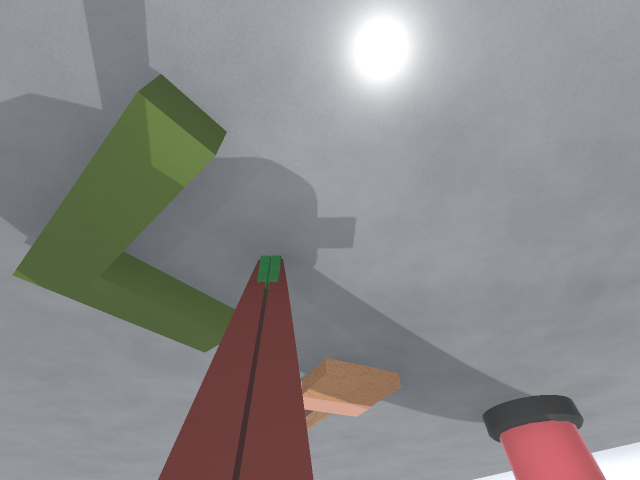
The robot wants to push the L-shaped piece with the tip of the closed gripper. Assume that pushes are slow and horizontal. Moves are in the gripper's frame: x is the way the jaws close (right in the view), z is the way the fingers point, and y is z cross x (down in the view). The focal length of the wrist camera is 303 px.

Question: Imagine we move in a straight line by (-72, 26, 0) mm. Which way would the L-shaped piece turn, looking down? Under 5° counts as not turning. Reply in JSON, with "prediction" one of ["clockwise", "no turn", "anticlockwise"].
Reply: {"prediction": "clockwise"}

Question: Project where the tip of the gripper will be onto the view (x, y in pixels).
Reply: (146, 299)

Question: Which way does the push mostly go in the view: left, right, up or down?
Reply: left
